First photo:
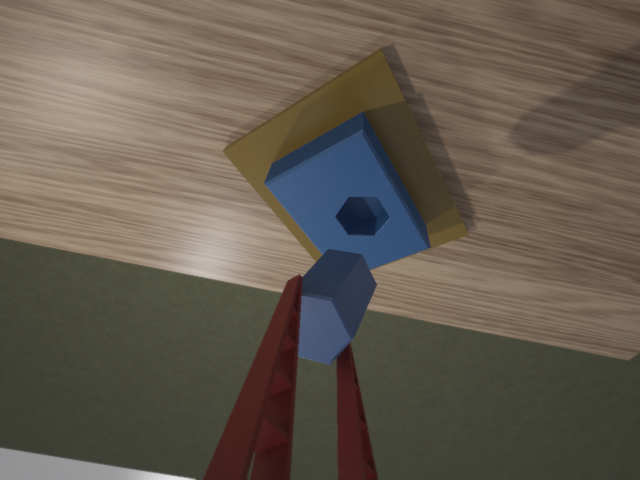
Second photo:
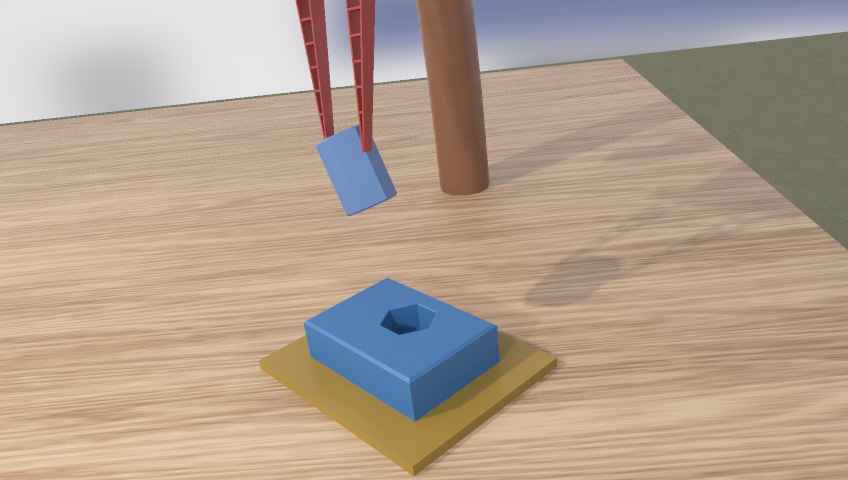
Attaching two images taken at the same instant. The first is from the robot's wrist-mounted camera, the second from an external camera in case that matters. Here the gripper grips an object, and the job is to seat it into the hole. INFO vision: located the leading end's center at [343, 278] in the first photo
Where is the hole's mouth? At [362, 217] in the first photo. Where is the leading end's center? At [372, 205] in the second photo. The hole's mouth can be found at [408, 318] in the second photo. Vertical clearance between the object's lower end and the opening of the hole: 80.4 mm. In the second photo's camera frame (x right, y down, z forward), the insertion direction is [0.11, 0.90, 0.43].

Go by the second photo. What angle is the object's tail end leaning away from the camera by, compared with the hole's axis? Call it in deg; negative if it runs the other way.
20

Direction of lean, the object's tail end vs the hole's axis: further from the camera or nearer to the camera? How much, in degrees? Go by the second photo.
20° further

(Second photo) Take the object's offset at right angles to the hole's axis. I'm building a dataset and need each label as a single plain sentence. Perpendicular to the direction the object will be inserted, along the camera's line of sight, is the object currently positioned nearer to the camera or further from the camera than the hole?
It is positioned further from the camera.

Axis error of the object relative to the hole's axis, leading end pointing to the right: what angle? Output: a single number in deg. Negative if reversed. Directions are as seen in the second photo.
16
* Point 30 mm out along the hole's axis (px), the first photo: [362, 243]
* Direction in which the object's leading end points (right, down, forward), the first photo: [0.33, -0.31, 0.89]
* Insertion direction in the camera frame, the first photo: [0.09, -0.65, 0.76]
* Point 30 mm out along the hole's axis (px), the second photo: [403, 280]
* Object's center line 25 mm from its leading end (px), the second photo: [357, 171]
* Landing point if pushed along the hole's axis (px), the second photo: [388, 308]
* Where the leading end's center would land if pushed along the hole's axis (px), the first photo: [348, 196]
